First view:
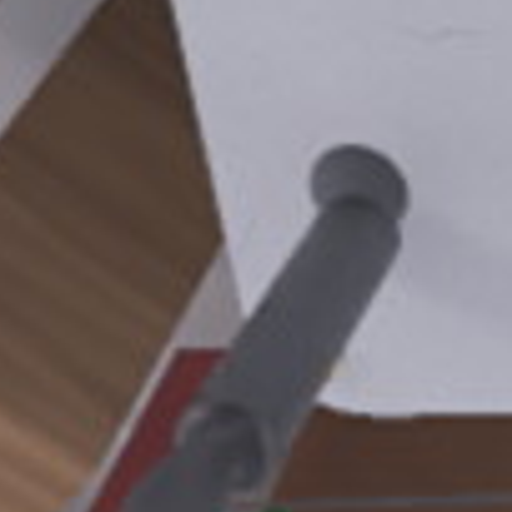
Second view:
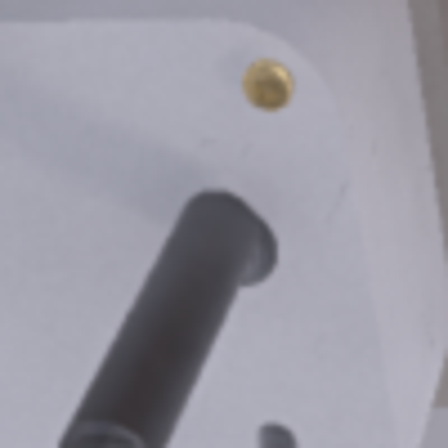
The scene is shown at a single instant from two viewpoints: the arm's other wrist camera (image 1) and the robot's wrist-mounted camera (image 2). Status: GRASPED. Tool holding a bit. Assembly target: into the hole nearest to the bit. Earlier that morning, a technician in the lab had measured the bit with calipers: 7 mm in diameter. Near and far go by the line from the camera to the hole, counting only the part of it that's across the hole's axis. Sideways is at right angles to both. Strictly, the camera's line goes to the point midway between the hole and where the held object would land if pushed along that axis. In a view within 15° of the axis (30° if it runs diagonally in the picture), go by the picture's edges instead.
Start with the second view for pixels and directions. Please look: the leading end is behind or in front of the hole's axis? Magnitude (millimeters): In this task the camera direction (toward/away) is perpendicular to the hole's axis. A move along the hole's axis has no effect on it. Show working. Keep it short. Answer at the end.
The second view: leading end at x=223, y=223, hole at x=233, y=246
The first view: leading end at x=359, y=232, hole at x=359, y=190
Let g be the gap along the axis, d the offset away from the second view's camera, and s the offset to the right in the second view
s ≈ -1.5 mm
In the second view it looks -1.4 mm out along the axis: 0.5 g + 0.86 d + 0.01 s = -1.4
In the first view it looks 2.8 mm out along the axis: 0.45 g - 0.89 d + 0.06 s = 2.8
Solving: g = 1.5 mm, d = -2.5 mm
Answer: in front, 2.5 mm
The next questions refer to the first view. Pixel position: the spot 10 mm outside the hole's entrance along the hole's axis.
x=328, y=240
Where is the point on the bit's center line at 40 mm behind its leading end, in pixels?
x=218, y=461
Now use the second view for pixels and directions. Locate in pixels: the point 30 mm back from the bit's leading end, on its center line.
x=134, y=404
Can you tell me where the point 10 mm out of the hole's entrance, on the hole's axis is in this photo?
x=207, y=299
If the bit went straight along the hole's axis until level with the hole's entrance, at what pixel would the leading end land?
x=227, y=215
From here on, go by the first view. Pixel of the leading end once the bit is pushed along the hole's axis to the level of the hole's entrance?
x=364, y=224
